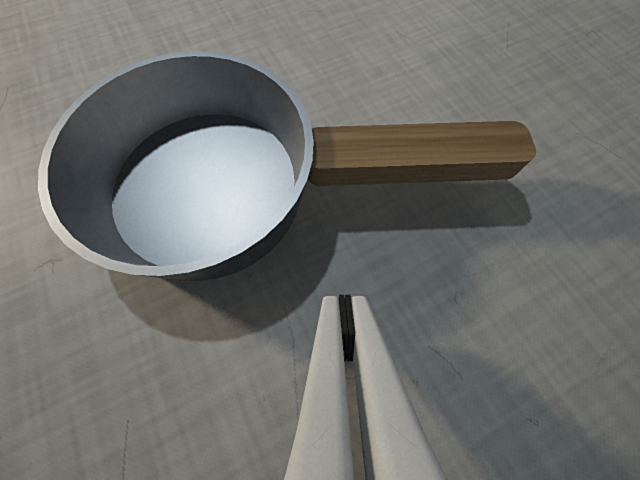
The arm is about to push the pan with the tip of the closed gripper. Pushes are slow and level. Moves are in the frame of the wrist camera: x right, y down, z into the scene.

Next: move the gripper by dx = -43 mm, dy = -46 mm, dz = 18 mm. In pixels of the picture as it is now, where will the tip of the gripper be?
(246, 197)

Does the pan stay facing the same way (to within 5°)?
Yes.

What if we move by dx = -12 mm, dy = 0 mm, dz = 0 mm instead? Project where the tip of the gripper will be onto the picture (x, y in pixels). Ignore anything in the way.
(312, 307)
